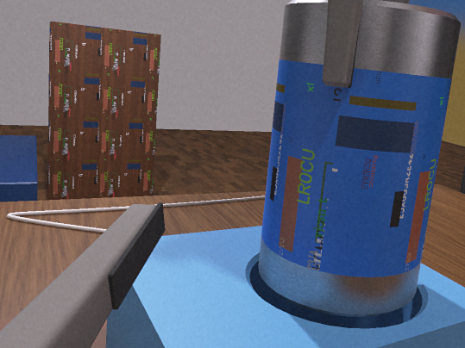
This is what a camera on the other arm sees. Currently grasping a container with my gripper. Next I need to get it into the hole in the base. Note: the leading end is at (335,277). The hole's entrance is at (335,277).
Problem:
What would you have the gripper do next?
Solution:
It's lined up and straight, so guide it straight in.
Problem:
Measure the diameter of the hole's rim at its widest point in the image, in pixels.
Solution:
174 px
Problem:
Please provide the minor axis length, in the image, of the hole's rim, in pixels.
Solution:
77 px
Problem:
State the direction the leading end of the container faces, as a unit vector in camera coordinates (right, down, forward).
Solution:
[-0.11, 0.98, 0.18]
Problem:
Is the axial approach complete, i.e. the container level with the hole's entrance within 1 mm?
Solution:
yes
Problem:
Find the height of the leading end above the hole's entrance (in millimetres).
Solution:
0.1 mm
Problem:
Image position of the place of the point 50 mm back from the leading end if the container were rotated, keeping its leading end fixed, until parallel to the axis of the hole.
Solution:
(351,161)
